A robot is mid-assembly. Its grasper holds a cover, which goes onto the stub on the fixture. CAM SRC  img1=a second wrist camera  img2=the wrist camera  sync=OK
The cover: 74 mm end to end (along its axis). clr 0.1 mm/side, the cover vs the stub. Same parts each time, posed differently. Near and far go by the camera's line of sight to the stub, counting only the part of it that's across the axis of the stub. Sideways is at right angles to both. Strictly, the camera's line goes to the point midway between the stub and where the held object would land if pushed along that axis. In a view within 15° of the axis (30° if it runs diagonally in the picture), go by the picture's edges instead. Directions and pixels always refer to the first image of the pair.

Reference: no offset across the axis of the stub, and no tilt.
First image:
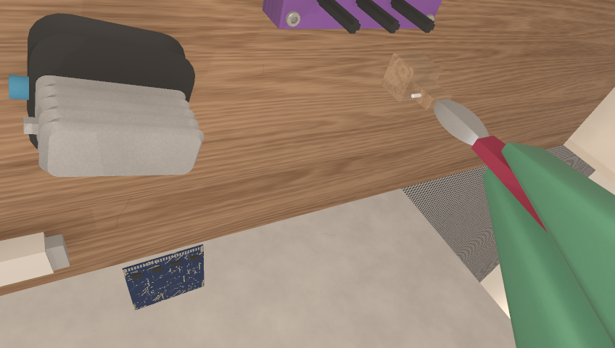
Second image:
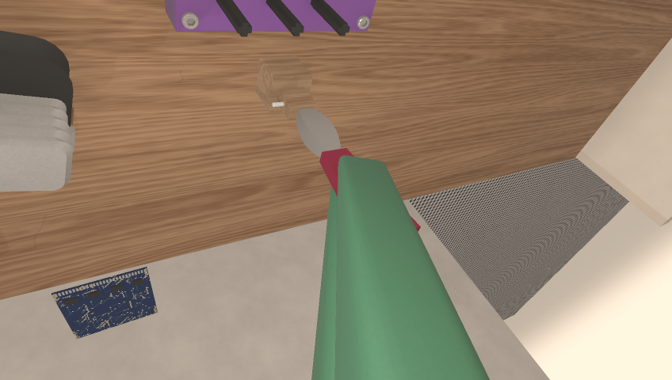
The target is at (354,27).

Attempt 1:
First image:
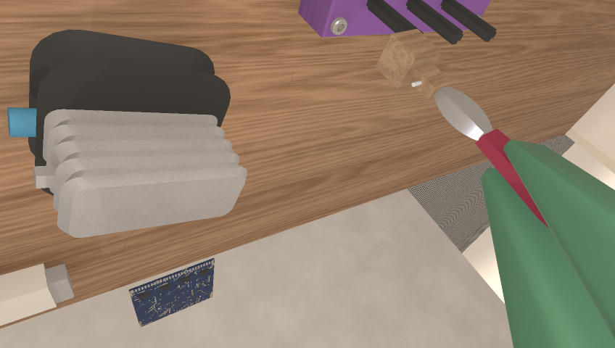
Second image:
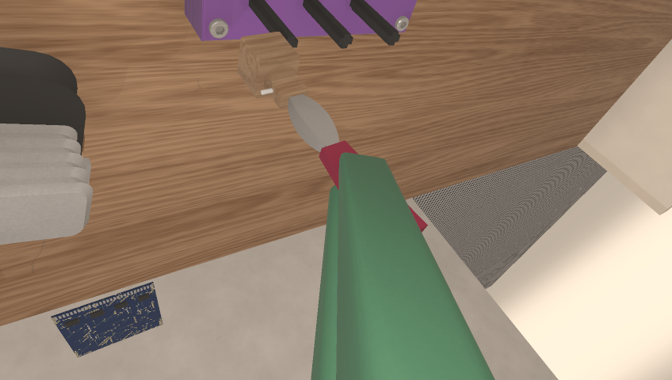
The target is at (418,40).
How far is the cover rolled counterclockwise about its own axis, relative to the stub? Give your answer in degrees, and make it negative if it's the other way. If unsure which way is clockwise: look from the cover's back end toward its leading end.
3
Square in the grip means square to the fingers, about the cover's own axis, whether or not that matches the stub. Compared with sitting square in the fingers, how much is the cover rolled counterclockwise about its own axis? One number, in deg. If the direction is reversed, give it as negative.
3
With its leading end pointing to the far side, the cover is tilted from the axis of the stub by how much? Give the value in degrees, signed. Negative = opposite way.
-7
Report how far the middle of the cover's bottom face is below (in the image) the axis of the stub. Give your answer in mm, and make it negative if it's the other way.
6.3
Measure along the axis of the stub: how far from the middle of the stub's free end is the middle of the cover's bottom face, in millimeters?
1.6 mm

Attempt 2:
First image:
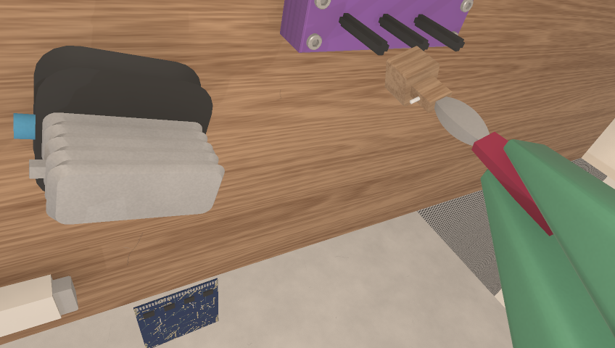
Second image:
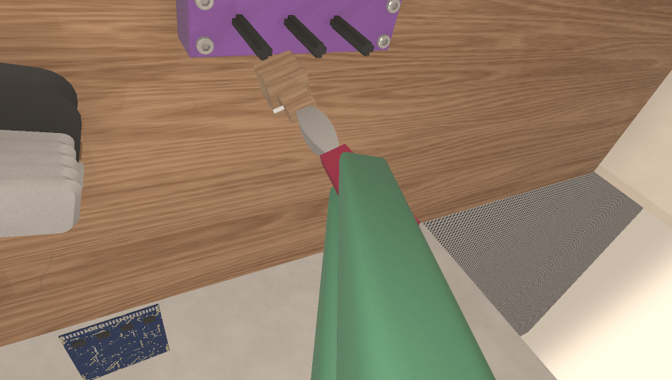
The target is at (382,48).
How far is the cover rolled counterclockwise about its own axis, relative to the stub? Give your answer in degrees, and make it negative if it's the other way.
21
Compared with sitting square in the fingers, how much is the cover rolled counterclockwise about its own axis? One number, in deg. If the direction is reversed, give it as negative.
22
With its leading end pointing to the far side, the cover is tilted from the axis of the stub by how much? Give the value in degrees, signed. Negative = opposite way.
-1
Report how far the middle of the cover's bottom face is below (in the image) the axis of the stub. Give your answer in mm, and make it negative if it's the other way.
1.4
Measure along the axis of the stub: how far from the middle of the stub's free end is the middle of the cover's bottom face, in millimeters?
12.4 mm

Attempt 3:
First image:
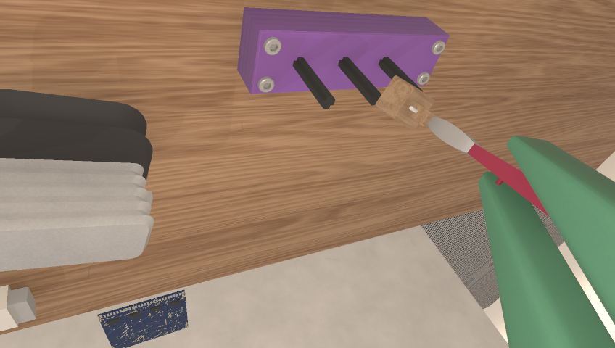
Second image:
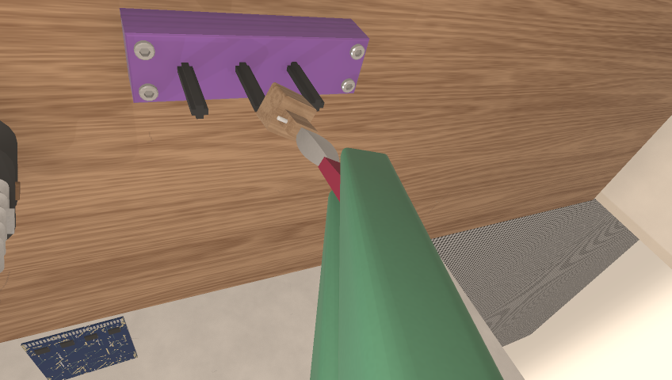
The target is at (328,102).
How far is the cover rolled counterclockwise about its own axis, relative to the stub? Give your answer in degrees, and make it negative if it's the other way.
-27
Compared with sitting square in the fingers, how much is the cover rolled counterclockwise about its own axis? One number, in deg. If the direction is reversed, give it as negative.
-27
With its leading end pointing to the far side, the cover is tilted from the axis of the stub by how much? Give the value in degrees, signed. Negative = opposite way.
6
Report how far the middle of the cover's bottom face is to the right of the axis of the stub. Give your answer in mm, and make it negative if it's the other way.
20.3
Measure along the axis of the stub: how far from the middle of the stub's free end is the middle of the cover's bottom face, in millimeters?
3.8 mm

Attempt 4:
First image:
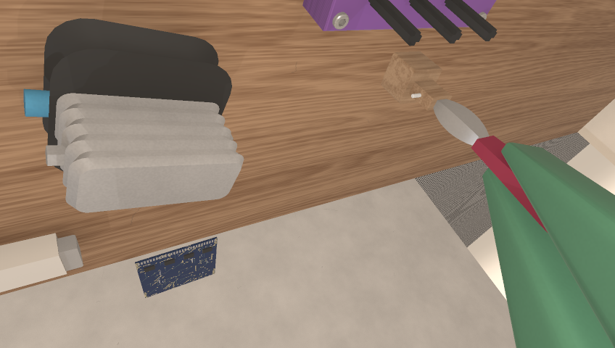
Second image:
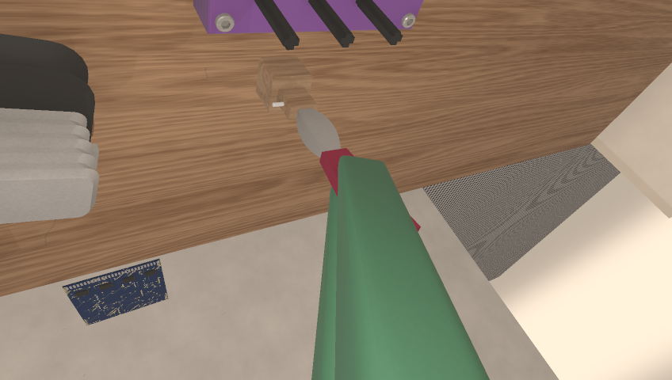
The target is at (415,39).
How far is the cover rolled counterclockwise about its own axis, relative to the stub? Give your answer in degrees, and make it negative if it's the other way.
-1
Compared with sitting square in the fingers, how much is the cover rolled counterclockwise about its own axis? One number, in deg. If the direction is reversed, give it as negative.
0
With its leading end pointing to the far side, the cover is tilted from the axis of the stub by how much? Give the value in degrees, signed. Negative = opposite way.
4
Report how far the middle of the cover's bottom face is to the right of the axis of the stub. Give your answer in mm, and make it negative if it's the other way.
-10.3
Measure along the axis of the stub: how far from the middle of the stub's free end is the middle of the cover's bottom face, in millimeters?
4.9 mm
